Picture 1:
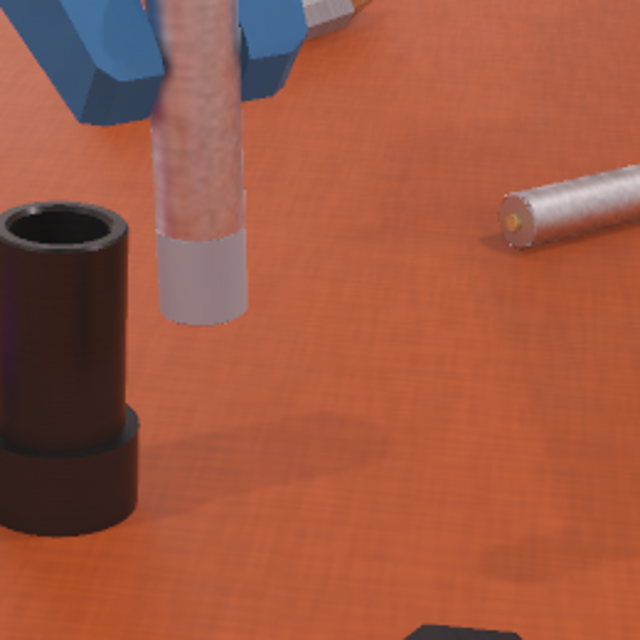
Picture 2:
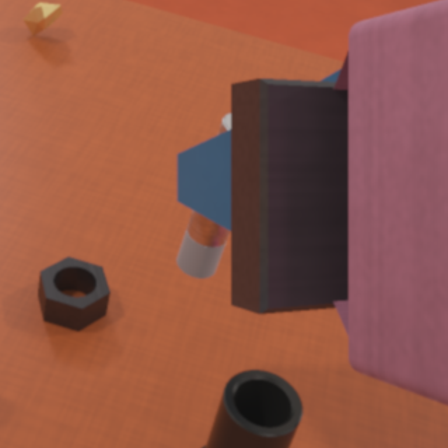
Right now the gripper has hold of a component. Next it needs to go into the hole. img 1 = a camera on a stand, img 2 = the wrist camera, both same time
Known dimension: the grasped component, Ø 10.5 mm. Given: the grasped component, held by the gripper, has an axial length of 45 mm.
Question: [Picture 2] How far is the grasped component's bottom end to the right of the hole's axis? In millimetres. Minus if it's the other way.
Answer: -24.8
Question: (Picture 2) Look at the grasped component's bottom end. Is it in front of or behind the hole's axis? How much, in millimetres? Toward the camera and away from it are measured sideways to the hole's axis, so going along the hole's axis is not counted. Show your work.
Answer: Picture 2: tip at (196, 265), hole at (263, 400)
Picture 1: tip at (203, 309), hole at (60, 224)
Let g be the gap along the axis, d the offset away from picture 2's camera, and s the offset to the right in picture 2
s ≈ -24.8 mm
In picture 2 it looks 25.0 mm out along the axis: 0.66 g + 0.75 d + 0.07 s = 25.0
In picture 1 it looks -10.0 mm out along the axis: 0.93 g - 0.36 d + 0.08 s = -10.0
Solving: g = 3.9 mm, d = 32.2 mm
Answer: behind, 32.2 mm
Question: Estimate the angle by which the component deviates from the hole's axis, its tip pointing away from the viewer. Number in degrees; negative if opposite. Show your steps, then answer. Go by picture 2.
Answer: Tip at (196, 265)
10 mm back along its center line: (206, 236)
If it were straight, that would be at (203, 235)
The difference has a component of 0.6 px away from the viewer
At about 2.56 px/mm, that's 0.6 / 2.56 = 0.2 mm
Its top leans asin(0.2 / 10) = 1° that way, so its tip points toward the viewer
Answer: -1
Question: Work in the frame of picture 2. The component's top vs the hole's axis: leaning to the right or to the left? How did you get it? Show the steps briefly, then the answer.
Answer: Tip at (196, 265)
10 mm back along its center line: (206, 236)
If it were straight, that would be at (203, 235)
The difference has a component of 2.6 px to the right
At about 4.01 px/mm, that's 2.6 / 4.01 = 0.6 mm
Its top leans asin(0.6 / 10) = 3° that way, so its tip points to the left
Answer: right
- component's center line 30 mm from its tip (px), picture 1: (194, 67)
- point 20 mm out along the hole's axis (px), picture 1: (60, 81)
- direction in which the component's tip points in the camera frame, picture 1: [0.03, 0.90, 0.43]
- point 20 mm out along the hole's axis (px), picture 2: (285, 340)
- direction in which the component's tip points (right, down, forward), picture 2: [-0.26, 0.79, 0.56]
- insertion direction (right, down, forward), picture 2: [-0.19, 0.80, 0.57]
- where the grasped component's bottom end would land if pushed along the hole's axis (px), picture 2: (193, 275)
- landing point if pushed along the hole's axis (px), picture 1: (202, 339)
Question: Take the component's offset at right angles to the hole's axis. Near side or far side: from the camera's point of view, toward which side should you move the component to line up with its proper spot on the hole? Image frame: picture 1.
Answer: Far side
